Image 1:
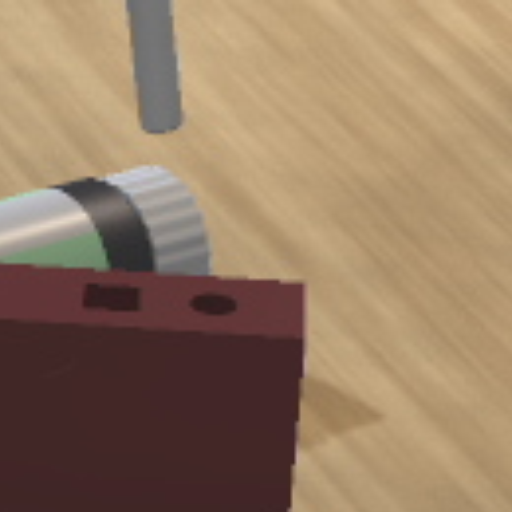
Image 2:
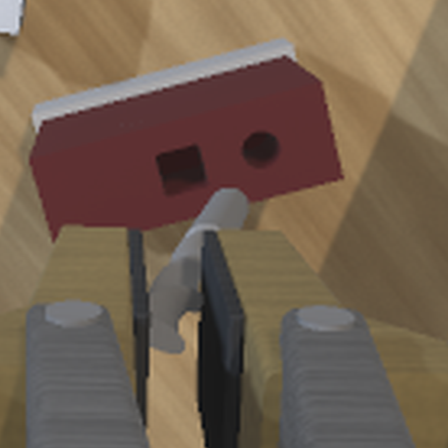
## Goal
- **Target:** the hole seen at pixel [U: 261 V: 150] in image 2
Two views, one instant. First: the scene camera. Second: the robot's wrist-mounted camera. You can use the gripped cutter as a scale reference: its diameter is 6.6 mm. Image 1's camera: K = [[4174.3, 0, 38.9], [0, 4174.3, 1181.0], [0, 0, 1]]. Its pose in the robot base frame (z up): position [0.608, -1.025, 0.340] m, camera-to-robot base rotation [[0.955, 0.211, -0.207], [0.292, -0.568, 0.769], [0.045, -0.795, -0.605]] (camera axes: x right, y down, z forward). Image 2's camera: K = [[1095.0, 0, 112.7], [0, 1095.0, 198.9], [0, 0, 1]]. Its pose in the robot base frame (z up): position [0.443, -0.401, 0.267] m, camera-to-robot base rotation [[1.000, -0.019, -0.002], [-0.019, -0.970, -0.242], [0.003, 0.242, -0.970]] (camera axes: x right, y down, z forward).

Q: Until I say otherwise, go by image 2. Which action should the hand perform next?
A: Swing the gripped cutter's rear end 11 deg right and 5 deg down in the image, pivoting on its leading end. Shift the gripped cutter 9.1 mm right and 3.9 mm up in the image. Then push it straight in.
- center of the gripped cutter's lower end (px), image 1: (162, 128)
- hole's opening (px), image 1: (213, 304)
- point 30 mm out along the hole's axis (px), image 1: (227, 120)
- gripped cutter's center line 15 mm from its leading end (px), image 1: (151, 28)
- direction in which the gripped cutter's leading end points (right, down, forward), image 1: [0.12, 0.87, 0.48]
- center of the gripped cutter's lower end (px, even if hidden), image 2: (229, 206)
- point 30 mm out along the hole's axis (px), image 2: (285, 185)
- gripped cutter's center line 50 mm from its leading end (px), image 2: (192, 271)
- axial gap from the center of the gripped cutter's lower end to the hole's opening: 28.6 mm
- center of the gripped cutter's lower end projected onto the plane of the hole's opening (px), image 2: (214, 169)
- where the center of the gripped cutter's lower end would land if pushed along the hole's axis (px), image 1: (150, 304)
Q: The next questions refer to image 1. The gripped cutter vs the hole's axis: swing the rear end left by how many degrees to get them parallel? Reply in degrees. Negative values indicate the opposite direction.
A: -10
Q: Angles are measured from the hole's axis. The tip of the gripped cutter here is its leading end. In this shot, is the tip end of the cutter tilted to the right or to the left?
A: It's tilted to the right.
